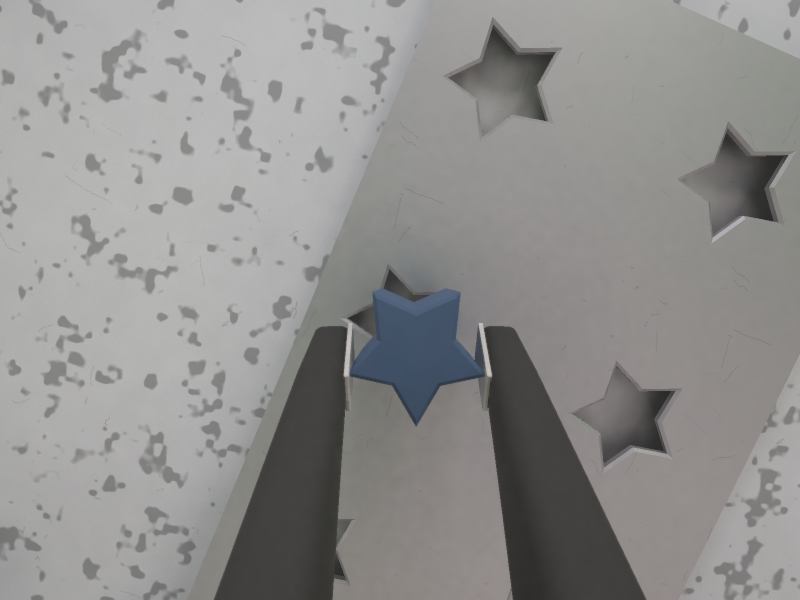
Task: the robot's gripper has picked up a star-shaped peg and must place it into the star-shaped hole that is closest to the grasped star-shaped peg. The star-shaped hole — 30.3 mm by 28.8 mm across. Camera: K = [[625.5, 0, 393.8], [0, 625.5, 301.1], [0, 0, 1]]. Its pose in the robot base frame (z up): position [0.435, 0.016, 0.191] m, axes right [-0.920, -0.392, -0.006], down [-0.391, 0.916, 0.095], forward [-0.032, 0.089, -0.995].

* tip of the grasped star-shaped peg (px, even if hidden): [413, 331]
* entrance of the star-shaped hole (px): [402, 323]
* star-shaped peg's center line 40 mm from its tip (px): [415, 347]
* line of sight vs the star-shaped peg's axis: 5°
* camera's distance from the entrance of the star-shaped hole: 17.8 cm
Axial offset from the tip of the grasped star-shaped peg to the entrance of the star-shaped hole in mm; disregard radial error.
Unclear from nearly end-on: about 0 to 7 mm. A side view would help.
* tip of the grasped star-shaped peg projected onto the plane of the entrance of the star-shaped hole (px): [413, 329]
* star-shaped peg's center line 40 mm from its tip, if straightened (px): [418, 358]
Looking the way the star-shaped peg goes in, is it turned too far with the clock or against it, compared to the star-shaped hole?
Against it
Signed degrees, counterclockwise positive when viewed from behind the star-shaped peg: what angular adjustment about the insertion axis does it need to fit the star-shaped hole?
-23
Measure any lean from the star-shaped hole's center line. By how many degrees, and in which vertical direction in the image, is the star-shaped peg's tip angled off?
3° down
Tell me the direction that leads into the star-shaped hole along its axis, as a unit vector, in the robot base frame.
[0.00, 0.00, -1.00]
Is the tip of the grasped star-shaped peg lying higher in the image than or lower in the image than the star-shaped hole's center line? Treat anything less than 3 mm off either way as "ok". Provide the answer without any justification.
ok
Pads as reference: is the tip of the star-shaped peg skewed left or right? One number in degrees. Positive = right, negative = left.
+1
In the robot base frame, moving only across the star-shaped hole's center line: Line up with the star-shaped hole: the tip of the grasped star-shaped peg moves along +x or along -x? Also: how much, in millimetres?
+x, 3.7 mm
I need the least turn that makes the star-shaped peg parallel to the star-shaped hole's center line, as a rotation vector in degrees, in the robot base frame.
[-3, -2, 0]
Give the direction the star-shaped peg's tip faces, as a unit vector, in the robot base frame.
[-0.04, 0.05, -1.00]
